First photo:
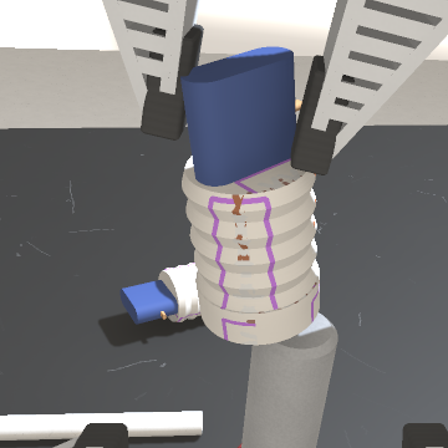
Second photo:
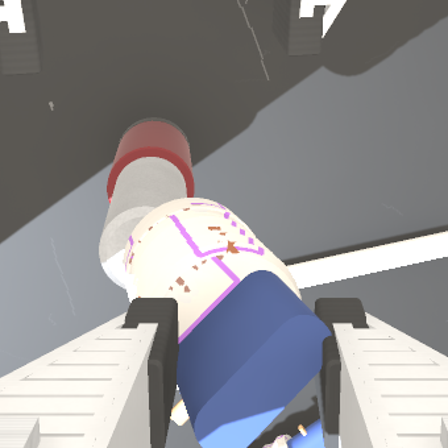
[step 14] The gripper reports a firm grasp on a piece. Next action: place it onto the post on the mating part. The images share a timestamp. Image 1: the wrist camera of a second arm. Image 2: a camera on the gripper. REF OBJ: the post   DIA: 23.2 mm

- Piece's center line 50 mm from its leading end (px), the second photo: (241, 346)
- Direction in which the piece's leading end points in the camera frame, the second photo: [-0.28, -0.11, 0.95]
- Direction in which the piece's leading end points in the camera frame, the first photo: [0.06, 0.80, 0.60]
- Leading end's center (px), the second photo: (188, 261)
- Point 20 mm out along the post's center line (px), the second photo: (142, 286)
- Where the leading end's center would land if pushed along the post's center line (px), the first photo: (258, 320)
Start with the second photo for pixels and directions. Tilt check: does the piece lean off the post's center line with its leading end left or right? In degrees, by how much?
Left, 9°
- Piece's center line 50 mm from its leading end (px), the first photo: (244, 129)
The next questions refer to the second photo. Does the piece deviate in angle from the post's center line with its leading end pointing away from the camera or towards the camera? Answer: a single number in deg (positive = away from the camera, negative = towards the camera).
5
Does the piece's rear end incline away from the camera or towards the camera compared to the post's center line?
Towards
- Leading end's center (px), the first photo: (260, 304)
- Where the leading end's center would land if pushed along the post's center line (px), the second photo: (188, 253)
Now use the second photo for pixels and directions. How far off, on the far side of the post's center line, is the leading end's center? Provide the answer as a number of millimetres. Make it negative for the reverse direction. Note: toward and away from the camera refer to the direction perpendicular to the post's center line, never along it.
0.2
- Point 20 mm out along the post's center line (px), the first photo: (306, 264)
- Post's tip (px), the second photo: (145, 253)
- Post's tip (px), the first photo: (297, 326)
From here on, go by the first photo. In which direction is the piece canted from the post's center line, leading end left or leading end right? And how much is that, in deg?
Right, 9°
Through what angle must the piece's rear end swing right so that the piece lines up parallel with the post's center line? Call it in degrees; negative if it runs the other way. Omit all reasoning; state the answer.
9
